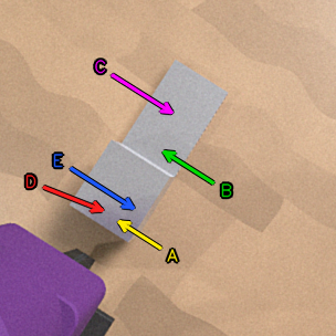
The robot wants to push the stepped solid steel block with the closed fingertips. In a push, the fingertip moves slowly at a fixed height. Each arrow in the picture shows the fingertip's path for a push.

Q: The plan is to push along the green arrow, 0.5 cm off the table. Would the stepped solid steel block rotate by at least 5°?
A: Yes
